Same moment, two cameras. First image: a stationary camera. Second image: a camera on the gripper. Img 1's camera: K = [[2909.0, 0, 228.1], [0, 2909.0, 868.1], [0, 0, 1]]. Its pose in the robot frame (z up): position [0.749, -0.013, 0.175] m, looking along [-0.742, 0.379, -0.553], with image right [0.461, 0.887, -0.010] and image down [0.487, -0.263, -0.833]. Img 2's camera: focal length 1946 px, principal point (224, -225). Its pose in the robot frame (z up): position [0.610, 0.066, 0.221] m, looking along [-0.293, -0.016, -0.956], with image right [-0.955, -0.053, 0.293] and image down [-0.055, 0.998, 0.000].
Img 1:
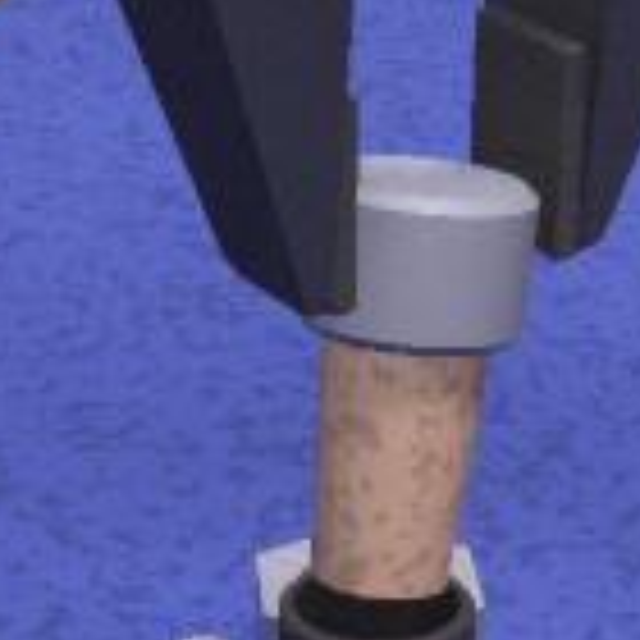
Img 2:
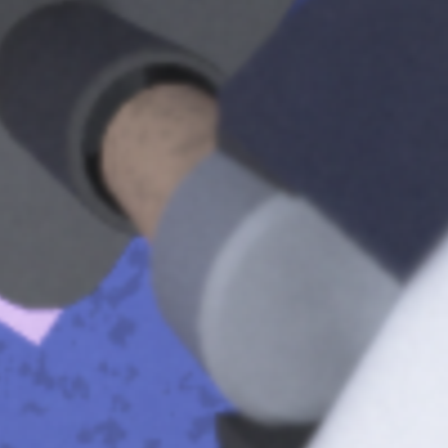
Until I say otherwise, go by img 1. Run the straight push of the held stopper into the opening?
Not yet. Swing the held stopper's back end 5.1 degrees left and 9.4 degrees towards the camera, pivoting on its tip. Then guide it straight in.
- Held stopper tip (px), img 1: (378, 575)
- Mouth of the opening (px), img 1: (376, 601)
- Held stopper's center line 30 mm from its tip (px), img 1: (420, 211)
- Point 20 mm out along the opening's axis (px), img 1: (381, 377)
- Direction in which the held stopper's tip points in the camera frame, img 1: [-0.09, 0.91, 0.41]
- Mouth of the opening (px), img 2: (160, 143)
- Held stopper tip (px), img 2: (165, 149)
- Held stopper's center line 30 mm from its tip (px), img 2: (312, 293)
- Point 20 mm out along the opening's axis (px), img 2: (229, 191)
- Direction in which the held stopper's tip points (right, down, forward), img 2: [-0.37, -0.16, 0.91]
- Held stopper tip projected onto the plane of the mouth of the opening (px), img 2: (158, 144)
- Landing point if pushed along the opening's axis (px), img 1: (378, 602)
